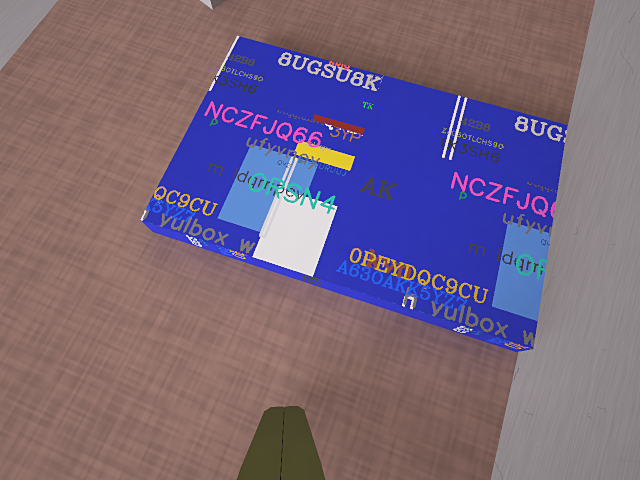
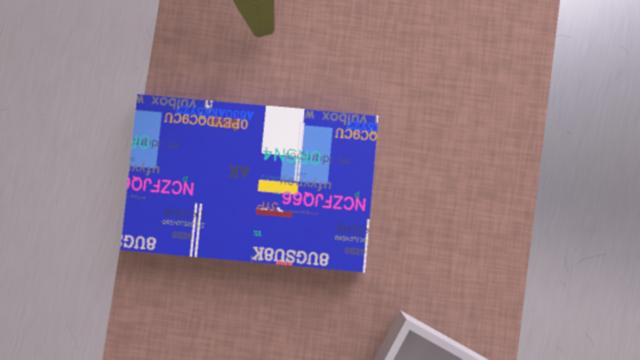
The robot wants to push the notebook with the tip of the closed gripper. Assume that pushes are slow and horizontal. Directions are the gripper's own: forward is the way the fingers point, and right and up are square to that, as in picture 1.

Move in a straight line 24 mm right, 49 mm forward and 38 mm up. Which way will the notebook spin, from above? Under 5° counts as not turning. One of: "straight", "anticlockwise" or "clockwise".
straight

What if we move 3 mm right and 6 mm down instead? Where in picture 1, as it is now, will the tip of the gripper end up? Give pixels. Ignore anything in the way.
[296, 421]

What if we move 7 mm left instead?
[260, 410]
